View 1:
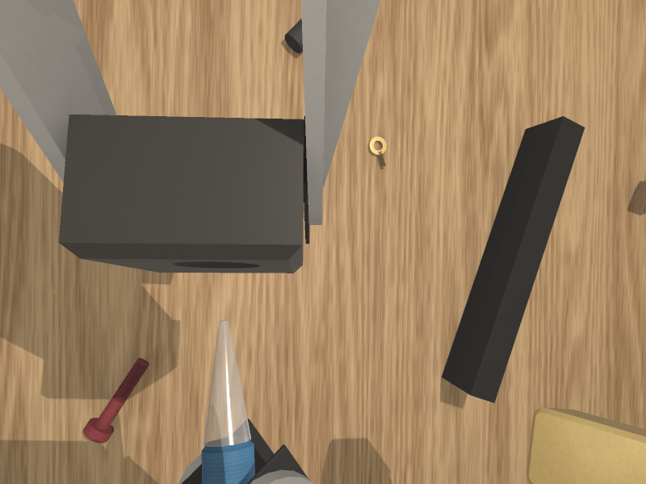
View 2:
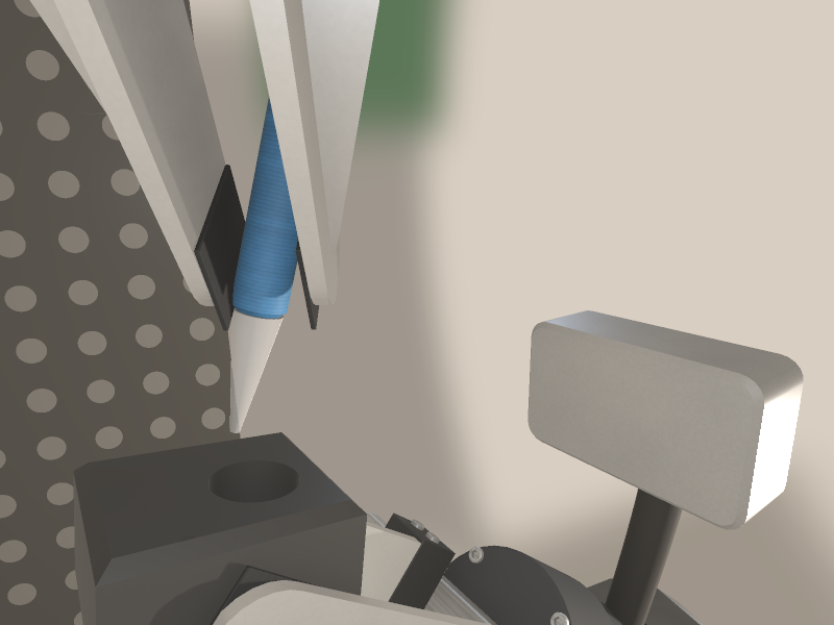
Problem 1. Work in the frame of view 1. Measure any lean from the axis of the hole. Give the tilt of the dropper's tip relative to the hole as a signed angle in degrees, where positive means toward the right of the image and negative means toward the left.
-4°
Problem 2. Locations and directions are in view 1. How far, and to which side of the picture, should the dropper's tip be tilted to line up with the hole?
4° to the right
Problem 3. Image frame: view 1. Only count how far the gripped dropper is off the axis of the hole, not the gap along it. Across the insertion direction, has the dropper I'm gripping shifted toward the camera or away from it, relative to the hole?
It has shifted away from the camera.
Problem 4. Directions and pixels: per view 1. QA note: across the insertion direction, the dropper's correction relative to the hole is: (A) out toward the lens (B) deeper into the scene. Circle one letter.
A
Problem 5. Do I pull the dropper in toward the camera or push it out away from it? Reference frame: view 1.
Pull it in toward the camera, 4.2 mm.
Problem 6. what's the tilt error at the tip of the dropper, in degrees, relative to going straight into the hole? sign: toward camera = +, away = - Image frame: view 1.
-8°
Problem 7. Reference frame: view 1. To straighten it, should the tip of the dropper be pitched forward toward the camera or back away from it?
The tip should be pitched forward toward the camera.
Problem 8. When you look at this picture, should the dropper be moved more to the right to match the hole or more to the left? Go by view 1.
left
